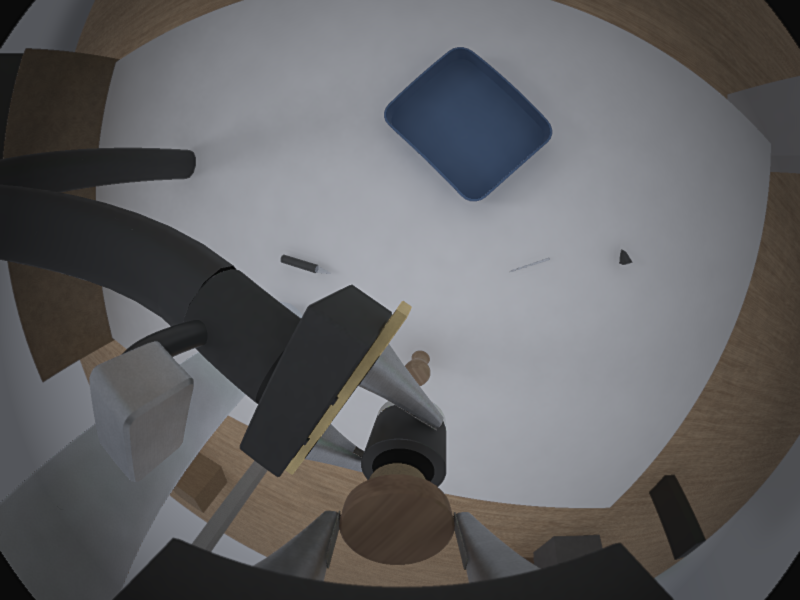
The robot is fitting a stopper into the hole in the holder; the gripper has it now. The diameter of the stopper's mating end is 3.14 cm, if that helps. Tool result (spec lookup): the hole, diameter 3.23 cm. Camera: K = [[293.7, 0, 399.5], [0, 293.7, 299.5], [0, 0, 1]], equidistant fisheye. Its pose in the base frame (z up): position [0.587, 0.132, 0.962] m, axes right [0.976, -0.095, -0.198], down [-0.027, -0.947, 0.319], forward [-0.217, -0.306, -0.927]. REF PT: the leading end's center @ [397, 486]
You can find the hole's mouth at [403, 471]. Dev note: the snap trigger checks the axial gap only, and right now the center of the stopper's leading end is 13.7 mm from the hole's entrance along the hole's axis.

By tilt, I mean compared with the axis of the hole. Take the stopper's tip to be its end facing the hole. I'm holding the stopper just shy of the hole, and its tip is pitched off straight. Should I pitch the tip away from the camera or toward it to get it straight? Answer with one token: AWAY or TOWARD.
TOWARD
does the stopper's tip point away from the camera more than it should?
yes
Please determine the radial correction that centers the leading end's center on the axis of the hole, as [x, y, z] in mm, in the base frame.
[0.9, -2.4, 0.2]
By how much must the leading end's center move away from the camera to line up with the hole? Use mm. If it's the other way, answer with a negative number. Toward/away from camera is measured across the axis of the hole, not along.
+2
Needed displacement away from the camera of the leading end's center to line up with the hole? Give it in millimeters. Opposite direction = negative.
+2
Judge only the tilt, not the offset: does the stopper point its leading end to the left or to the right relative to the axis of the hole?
left
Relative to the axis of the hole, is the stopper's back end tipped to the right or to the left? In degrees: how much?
right, 5.7 degrees
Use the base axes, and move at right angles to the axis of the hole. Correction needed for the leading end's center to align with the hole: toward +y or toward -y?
-y
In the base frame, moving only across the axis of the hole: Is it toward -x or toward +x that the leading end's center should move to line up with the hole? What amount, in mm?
+x, 1 mm
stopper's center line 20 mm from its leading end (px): [397, 512]
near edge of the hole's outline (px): [407, 449]
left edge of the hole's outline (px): [372, 465]
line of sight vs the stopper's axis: 35.8 degrees
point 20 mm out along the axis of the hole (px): [397, 499]
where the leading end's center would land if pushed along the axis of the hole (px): [400, 467]
